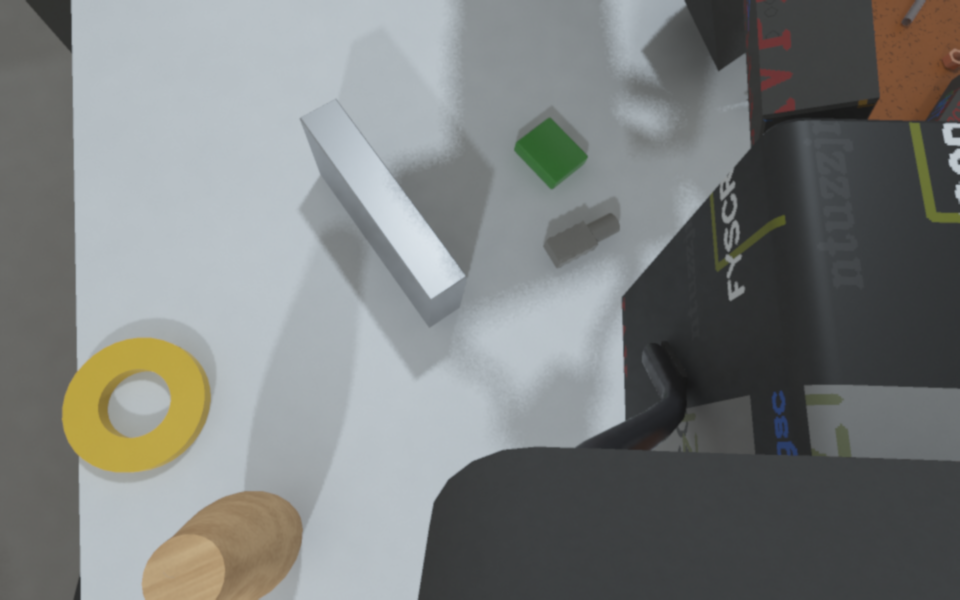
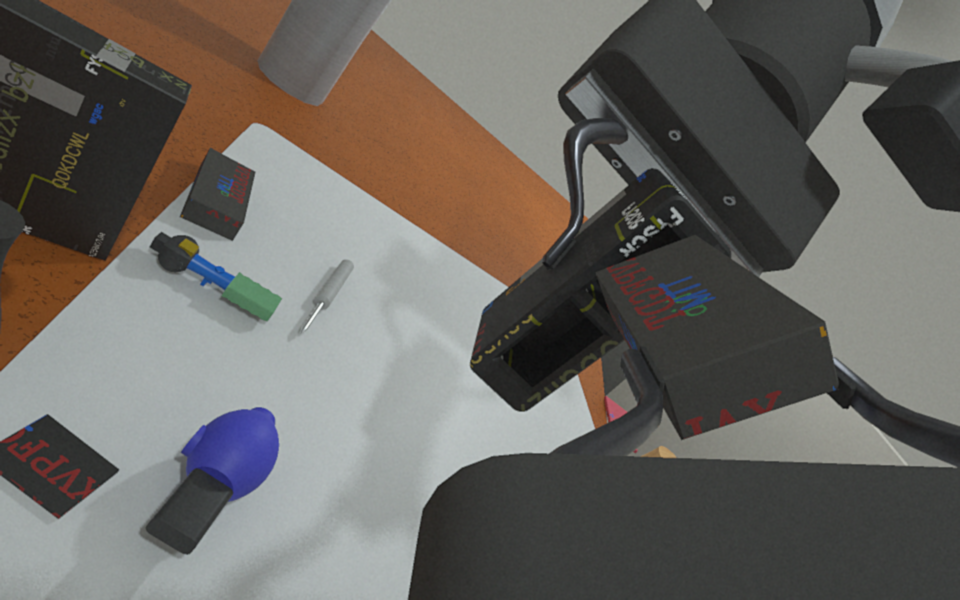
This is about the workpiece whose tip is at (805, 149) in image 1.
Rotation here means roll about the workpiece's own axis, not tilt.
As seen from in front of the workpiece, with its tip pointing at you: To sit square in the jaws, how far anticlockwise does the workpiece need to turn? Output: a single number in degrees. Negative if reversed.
+24
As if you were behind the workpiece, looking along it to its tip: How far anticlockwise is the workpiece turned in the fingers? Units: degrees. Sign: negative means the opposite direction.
+24
